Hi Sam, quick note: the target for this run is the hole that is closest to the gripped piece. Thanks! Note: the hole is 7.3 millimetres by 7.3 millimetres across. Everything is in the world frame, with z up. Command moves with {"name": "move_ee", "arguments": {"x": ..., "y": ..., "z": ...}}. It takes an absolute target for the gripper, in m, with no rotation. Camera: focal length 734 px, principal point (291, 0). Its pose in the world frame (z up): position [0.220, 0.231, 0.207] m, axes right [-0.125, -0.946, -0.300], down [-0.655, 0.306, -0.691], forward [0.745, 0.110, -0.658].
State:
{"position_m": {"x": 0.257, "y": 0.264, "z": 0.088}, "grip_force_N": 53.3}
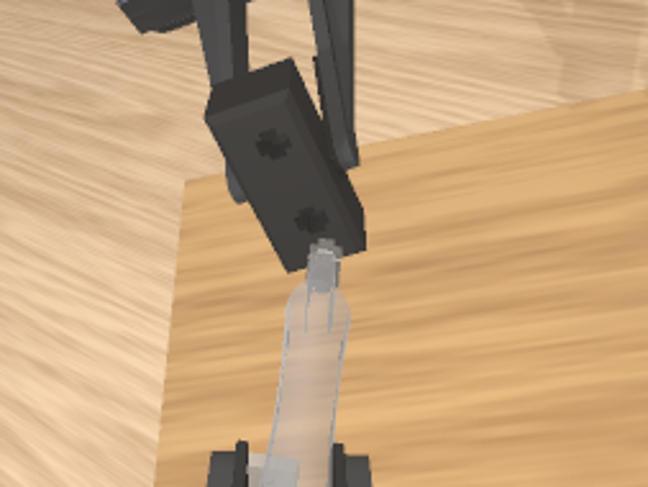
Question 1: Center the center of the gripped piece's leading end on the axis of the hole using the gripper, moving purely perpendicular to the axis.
{"name": "move_ee", "arguments": {"x": 0.257, "y": 0.268, "z": 0.086}}
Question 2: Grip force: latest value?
53.3 N
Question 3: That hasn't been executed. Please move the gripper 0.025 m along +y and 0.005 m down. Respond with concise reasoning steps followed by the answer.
Now at {"x": 0.257, "y": 0.264, "z": 0.088}
Move by {"x": 0.000, "y": 0.025, "z": -0.005}
x: 0.257 + 0.000 = 0.257
y: 0.264 + 0.025 = 0.289
z: 0.088 - 0.005 = 0.083
So: {"name": "move_ee", "arguments": {"x": 0.257, "y": 0.289, "z": 0.083}}
